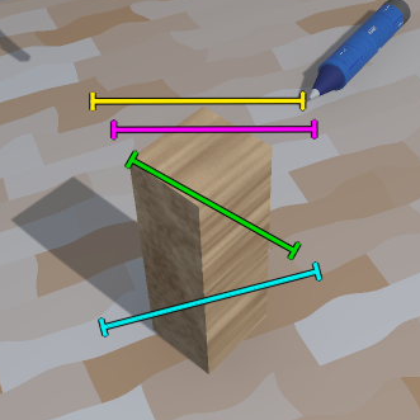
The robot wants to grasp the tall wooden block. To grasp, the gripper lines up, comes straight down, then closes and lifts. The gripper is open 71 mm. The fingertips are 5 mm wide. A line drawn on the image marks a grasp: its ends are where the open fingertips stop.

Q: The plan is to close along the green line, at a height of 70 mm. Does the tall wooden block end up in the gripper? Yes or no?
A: Yes
